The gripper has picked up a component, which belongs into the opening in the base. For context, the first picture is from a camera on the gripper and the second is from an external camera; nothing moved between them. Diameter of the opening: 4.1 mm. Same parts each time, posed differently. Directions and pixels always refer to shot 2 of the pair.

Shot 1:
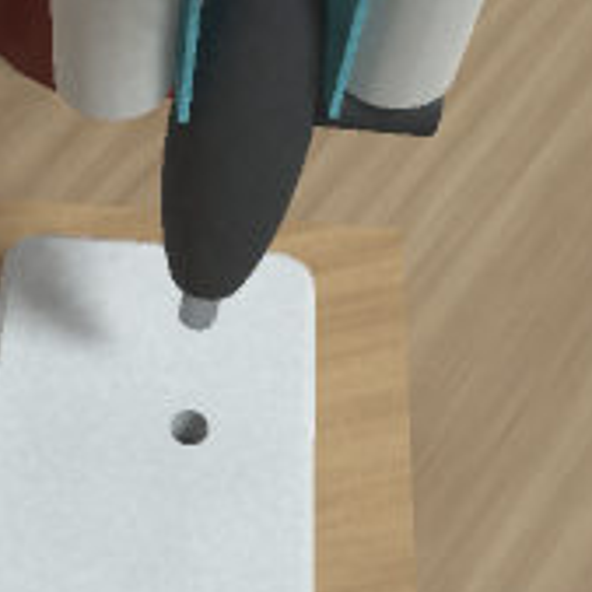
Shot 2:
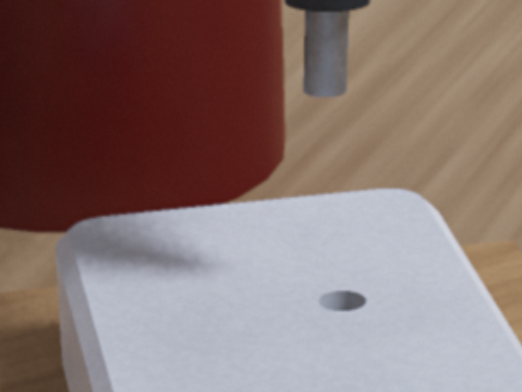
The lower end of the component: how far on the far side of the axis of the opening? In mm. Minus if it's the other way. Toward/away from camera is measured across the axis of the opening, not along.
3.6

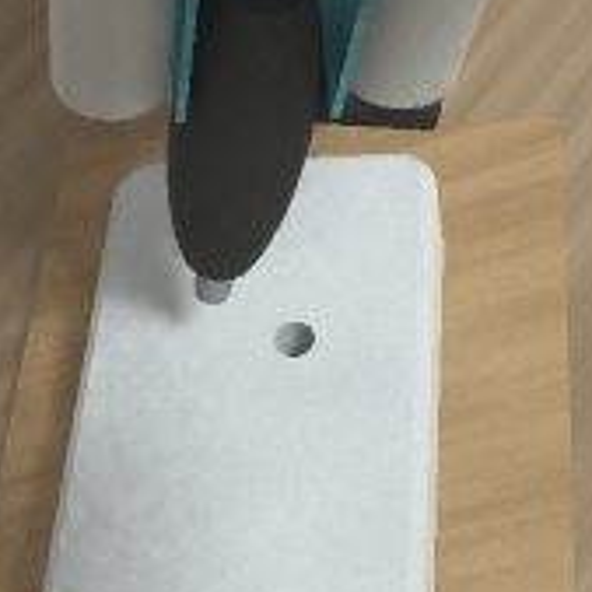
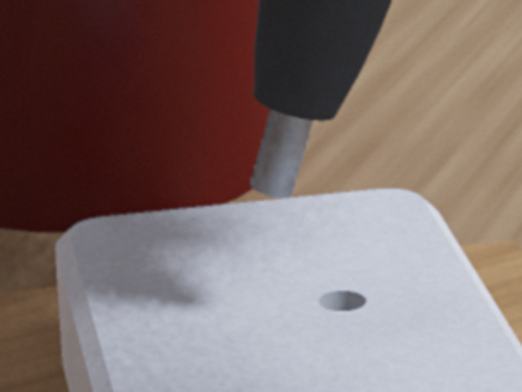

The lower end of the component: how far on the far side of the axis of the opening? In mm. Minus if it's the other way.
-1.7
